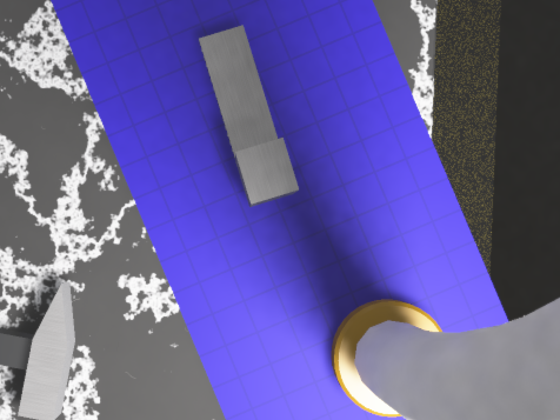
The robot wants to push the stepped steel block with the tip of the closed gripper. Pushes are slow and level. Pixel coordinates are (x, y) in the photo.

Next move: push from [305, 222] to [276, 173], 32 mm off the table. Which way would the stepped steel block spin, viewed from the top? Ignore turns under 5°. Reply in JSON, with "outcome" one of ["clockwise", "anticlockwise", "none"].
{"outcome": "none"}
